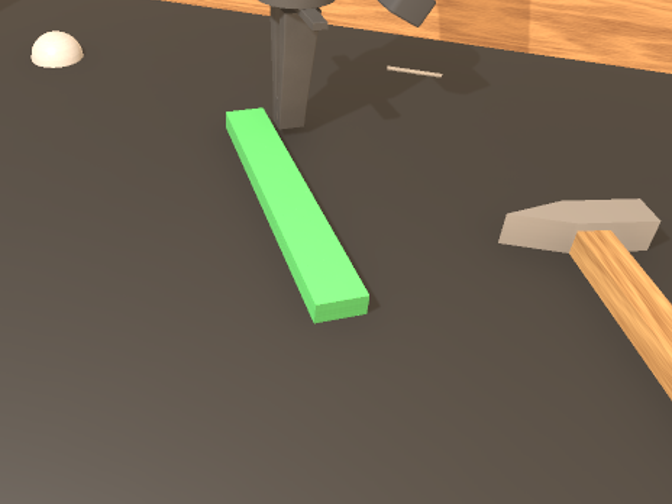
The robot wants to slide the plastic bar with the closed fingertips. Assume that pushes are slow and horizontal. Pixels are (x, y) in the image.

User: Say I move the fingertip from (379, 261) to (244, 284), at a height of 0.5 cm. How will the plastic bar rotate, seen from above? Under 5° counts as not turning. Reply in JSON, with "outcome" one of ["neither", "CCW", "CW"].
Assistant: {"outcome": "CW"}
